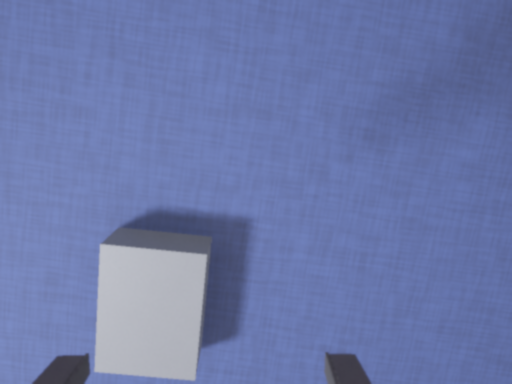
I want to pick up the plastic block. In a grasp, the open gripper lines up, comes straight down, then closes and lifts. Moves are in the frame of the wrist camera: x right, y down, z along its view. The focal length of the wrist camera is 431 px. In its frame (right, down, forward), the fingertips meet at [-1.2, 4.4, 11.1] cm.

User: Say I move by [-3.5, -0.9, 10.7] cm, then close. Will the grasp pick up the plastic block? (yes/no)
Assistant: yes

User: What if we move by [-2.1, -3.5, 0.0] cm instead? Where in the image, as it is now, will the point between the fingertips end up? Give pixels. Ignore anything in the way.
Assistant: [125, 227]

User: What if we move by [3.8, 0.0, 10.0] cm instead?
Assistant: [309, 281]

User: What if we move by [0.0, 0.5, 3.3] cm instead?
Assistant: [219, 338]
